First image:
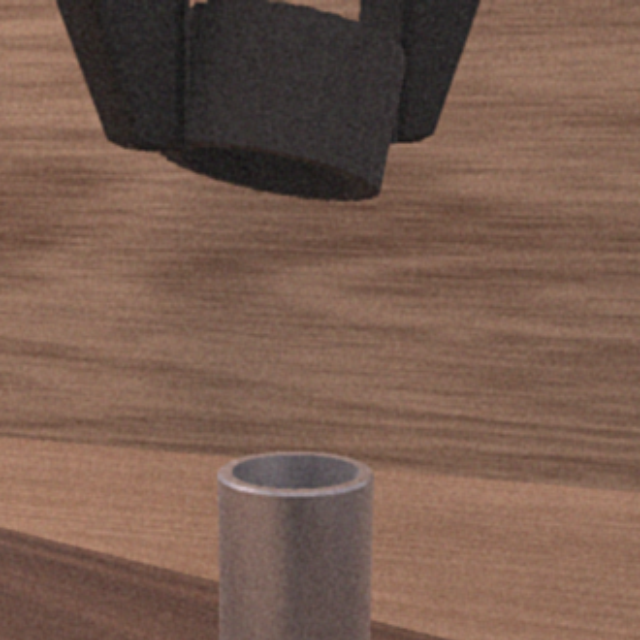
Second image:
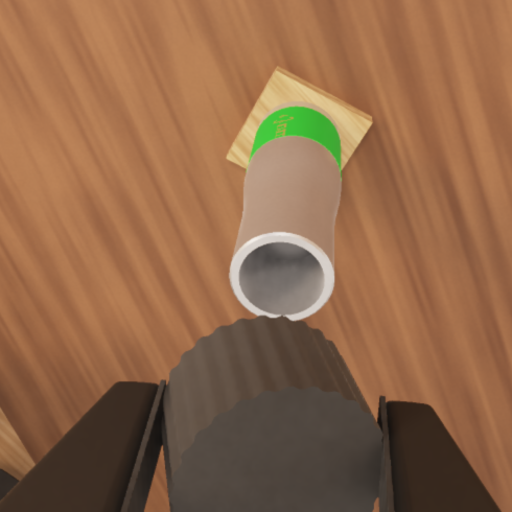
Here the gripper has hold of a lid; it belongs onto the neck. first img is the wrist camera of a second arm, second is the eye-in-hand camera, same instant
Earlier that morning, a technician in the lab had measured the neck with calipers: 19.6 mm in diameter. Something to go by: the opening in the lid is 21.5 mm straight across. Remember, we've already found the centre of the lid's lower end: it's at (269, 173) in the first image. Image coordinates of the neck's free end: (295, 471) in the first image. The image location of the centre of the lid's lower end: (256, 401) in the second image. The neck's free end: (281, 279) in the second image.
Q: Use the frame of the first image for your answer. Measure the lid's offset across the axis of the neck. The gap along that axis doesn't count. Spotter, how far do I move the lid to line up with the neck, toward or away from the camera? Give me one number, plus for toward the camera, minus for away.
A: +2.9 mm
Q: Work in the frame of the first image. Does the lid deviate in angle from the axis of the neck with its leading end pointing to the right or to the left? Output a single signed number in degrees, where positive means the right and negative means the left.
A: -11
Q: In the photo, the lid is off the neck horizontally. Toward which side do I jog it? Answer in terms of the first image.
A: The right side
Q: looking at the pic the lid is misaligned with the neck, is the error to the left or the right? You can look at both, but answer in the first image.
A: to the left
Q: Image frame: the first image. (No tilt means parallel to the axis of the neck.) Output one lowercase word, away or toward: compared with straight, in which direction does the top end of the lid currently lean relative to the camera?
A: away
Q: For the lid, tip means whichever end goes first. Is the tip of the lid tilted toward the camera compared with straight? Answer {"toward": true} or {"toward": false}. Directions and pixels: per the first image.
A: {"toward": true}
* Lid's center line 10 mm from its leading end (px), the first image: (285, 87)
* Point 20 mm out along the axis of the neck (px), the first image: (296, 309)
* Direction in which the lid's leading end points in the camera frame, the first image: [-0.19, 0.98, 0.09]
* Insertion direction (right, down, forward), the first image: [0.01, 0.94, 0.33]
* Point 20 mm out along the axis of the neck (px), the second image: (273, 351)
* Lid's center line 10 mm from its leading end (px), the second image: (272, 451)
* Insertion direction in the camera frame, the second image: [0.06, -0.36, 0.93]
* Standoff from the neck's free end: 35.7 mm
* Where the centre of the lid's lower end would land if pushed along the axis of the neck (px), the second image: (275, 259)
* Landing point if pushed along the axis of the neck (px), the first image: (269, 464)
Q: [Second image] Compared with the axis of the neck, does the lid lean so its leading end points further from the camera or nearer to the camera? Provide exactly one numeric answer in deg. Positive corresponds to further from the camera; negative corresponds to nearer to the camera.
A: 7
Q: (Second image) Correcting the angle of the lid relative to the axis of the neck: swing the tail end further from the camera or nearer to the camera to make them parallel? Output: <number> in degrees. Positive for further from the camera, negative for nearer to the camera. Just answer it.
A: 7
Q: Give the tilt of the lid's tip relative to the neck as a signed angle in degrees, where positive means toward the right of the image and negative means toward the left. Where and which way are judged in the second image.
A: -16°
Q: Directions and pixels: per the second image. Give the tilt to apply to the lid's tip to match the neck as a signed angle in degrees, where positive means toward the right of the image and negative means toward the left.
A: +16°
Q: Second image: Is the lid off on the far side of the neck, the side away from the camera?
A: No
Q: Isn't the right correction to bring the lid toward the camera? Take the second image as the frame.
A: No
